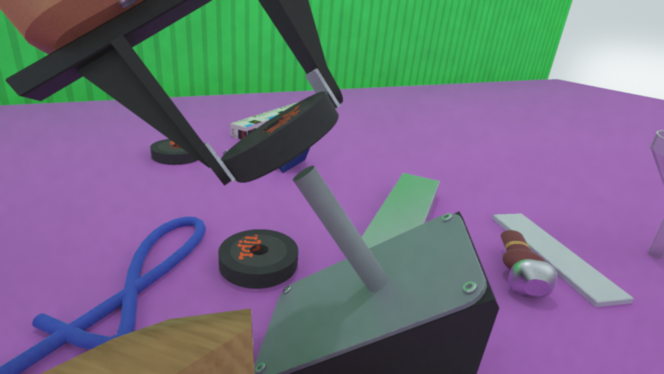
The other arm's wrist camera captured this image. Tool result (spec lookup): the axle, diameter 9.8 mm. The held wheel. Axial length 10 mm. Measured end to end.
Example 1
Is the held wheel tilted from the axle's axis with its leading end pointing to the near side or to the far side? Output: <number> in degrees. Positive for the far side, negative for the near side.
1
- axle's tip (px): (303, 173)
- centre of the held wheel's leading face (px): (288, 147)
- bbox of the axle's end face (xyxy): [292, 165, 314, 180]
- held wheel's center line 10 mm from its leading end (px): (273, 125)
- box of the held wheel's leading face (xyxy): [237, 114, 340, 183]
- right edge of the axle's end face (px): (314, 165)
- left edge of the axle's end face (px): (292, 180)
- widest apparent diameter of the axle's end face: 26 px
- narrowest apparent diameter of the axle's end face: 6 px
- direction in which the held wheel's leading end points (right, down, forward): [0.51, 0.80, 0.32]
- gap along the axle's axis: 10.6 mm
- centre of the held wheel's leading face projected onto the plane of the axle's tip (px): (303, 171)
